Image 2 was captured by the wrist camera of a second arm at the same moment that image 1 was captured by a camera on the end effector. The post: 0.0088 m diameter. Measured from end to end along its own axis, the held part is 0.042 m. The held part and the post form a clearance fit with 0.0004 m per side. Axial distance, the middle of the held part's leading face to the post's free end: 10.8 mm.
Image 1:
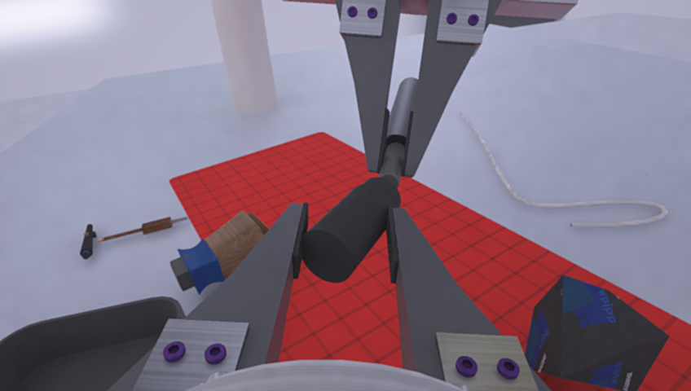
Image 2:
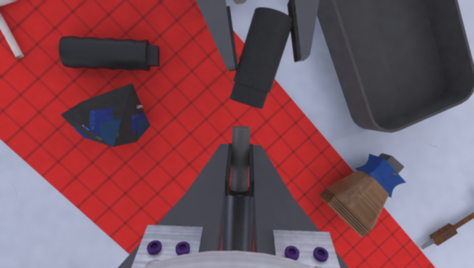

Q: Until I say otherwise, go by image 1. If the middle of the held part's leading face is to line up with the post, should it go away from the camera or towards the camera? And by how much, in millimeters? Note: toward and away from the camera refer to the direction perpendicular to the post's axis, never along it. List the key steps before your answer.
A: Image 1: leading end at (380, 197), post at (388, 183)
Image 2: leading end at (245, 104), post at (241, 126)
Let g be the gap along the axis, d the offset away from image 1's camera, and s the offset to the right in image 1
s ≈ -1.7 mm
In image 1 it looks 5.8 mm out along the axis: 0.49 g + 0.87 d + 0.01 s = 5.8
In image 2 it looks 10.8 mm out along the axis: 1.0 g + 0.08 d + 0.01 s = 10.8
Solving: g = 10.8 mm, d = 0.6 mm
Answer: 0.6 mm towards
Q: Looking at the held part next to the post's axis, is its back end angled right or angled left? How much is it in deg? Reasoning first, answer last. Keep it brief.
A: Leading end at (380, 197)
30 mm back along its center line: (343, 237)
If it were straight, that would be at (368, 245)
The difference has a component of 25.9 px left
At about 3.16 px/mm, that's 25.9 / 3.16 = 8.2 mm
Its back end leans asin(8.2 / 30) = 16° that way, so its leading end points right
Answer: 16° left
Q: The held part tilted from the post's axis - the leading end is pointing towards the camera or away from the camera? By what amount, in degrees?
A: 0°
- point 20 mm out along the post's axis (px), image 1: (382, 209)
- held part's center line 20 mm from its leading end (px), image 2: (259, 62)
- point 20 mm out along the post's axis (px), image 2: (242, 84)
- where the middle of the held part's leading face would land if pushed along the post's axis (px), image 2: (245, 126)
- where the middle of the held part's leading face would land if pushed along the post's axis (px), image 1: (384, 183)
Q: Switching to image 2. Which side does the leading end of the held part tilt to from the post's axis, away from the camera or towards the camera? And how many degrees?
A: 2° away
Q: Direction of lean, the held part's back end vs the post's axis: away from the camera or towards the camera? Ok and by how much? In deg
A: 2° towards
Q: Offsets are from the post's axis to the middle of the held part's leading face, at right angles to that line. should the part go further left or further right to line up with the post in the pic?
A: further left
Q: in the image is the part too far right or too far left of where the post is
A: too far right
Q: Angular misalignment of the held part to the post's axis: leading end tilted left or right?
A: left
